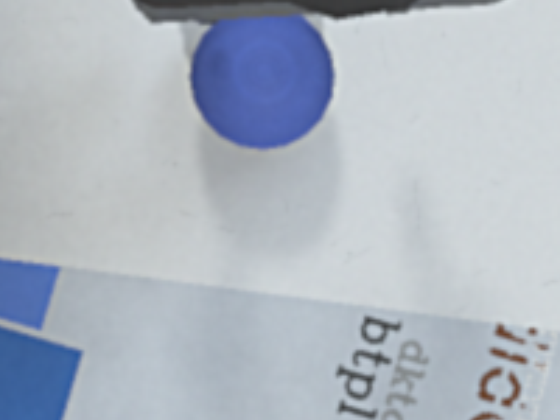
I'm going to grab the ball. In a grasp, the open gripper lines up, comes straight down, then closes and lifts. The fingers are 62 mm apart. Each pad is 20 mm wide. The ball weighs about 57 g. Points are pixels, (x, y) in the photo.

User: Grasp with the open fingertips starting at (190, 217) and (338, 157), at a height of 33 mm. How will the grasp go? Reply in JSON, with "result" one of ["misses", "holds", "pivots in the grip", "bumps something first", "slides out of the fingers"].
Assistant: {"result": "misses"}
